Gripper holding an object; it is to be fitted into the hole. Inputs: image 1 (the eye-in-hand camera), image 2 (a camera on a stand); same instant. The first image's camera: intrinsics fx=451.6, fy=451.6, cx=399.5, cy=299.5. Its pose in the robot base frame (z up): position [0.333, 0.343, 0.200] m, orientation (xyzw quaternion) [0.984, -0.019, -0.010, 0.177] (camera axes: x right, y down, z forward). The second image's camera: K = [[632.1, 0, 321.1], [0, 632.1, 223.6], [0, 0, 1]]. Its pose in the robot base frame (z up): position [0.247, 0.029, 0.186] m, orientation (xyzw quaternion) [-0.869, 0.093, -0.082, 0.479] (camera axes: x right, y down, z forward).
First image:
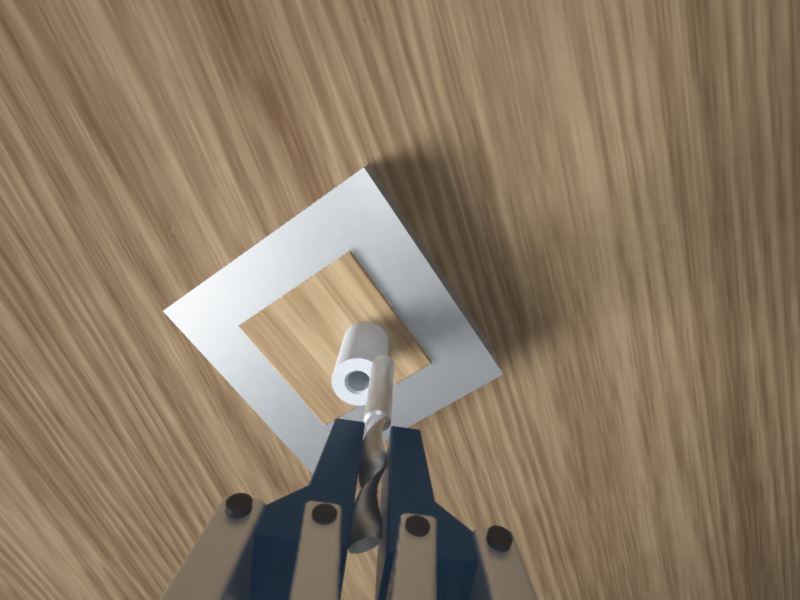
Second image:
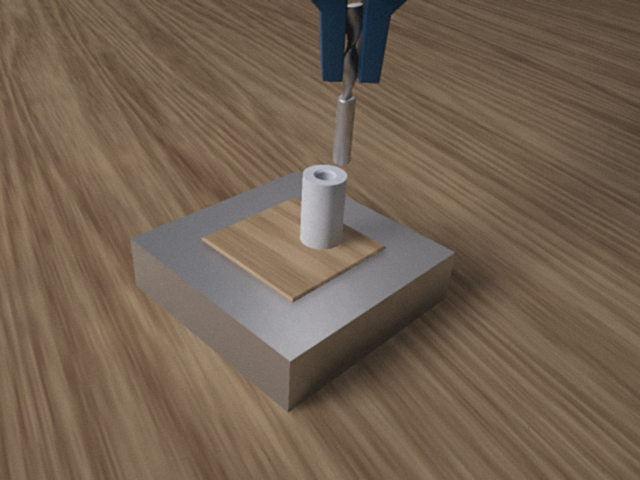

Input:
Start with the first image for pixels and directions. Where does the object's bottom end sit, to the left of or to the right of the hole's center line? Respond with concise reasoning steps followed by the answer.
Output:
Leading end at (383, 363), hole at (358, 382)
Gap along the axis ≈ 1.6 mm
Pushed straight in, it lands at (383, 361)
Its miss has a component of 21.8 px to the right
Scale that way ≈ 2.87 px/mm
Offset = 21.8 / 2.87 = 7.6 mm
=> Right
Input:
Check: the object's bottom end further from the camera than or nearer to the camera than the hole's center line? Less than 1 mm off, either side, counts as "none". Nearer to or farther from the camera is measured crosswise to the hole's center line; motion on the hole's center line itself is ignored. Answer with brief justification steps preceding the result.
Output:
The first image: leading end at (383, 363), hole at (358, 382)
The second image: leading end at (341, 161), hole at (325, 174)
Let g be the gap along the axis, d the offset away from the first image's camera, and s the offset to the right in the first image
s ≈ 7.6 mm
In the first image it looks -7.6 mm out along the axis: 0.52 g + 0.85 d - 0.04 s = -7.6
In the second image it looks 6.1 mm out along the axis: 0.89 g - 0.46 d + 0.04 s = 6.1
Solving: g = 1.6 mm, d = -9.5 mm
=> Nearer
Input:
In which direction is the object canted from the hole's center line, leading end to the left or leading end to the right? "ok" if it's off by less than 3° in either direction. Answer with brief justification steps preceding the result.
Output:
Leading end at (383, 363)
50 mm back along its center line: (371, 476)
If it were straight, that would be at (373, 464)
The difference has a component of 0.0 px to the left
At about 4.16 px/mm, that's 0.0 / 4.16 = 0.0 mm
Its tail end leans asin(0.0 / 50) = 0° that way
=> ok
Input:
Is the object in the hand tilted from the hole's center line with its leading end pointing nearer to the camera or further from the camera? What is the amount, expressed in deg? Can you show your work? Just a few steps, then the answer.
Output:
If it were straight, the object would be seen about 29° from end-on
It's seen about 33° from end-on
Its tail end leans 33 - 29 = 4° further from the camera, so its leading end points nearer to the camera
=> Nearer, 4°
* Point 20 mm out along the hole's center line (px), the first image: (352, 415)
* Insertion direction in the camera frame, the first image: [0.01, -0.35, 0.94]
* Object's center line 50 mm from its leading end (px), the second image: (350, 52)
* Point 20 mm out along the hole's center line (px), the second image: (327, 131)
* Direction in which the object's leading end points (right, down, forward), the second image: [-0.06, 0.81, 0.59]
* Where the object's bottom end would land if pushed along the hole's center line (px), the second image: (340, 165)
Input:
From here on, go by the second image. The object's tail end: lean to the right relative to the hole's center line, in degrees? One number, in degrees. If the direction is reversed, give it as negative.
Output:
0
